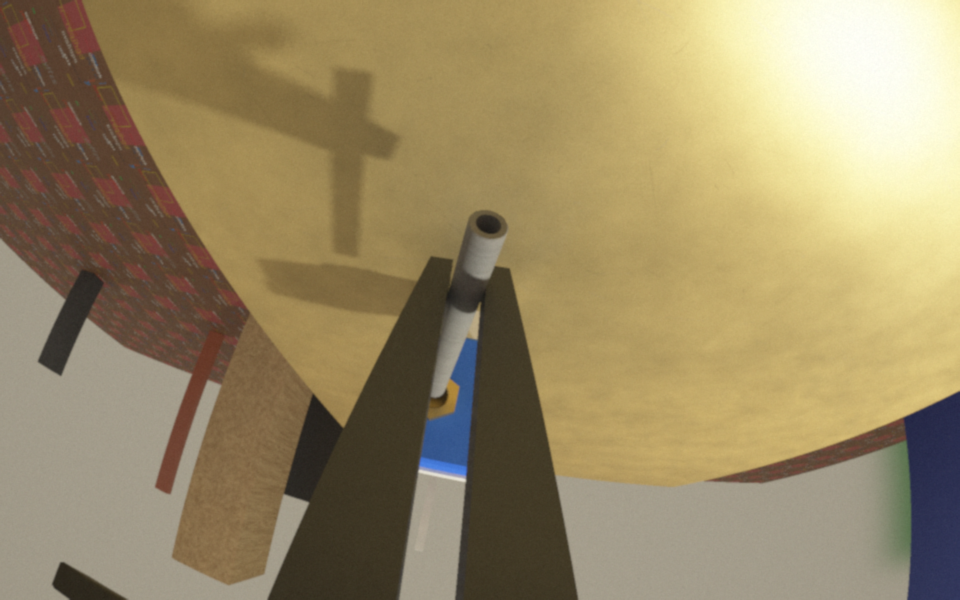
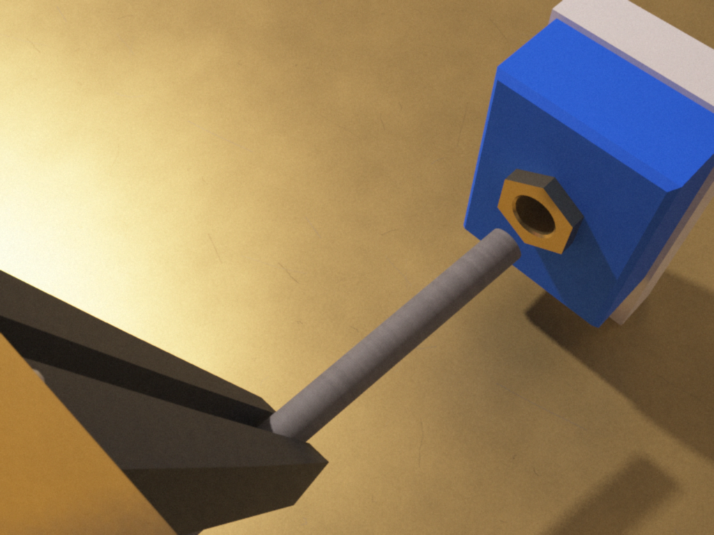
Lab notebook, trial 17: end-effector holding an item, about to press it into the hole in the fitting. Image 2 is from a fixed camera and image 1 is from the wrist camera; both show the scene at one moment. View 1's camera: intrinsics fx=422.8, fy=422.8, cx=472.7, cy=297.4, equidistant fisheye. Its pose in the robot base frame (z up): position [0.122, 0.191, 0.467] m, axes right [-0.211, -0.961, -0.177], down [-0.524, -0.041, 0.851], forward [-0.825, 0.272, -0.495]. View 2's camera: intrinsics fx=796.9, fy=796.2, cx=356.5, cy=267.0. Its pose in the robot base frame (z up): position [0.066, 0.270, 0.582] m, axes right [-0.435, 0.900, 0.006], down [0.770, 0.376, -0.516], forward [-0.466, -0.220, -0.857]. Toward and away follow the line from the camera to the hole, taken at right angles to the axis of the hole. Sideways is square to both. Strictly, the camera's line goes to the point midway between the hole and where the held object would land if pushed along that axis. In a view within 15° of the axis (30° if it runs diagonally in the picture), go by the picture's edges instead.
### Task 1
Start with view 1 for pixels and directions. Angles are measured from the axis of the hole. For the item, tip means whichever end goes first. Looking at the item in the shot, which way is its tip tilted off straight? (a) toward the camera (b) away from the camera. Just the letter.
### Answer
a

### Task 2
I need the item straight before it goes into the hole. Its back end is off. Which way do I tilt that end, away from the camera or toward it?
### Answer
Toward the camera.

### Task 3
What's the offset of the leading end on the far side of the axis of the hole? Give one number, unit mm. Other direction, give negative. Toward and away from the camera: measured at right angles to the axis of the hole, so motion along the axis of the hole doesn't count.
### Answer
0

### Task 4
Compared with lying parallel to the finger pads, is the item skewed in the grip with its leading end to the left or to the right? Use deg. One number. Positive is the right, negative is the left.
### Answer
-5

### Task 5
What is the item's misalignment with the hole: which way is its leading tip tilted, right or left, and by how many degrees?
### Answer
Left, 5 degrees

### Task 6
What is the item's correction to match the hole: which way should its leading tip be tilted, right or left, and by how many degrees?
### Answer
Right, 5 degrees
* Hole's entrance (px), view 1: x=434, y=394
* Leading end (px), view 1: x=434, y=387
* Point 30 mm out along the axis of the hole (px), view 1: x=436, y=374
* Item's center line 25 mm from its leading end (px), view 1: x=441, y=365
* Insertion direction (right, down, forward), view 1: [-0.10, 0.48, 0.87]
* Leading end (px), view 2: x=506, y=243
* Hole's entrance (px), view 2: x=533, y=217
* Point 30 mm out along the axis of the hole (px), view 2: x=458, y=288
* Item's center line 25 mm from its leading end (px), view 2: x=435, y=304
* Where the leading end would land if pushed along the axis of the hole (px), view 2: x=534, y=217
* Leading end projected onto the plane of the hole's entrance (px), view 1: x=434, y=394

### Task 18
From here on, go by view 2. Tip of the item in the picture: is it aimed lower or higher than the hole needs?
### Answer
lower
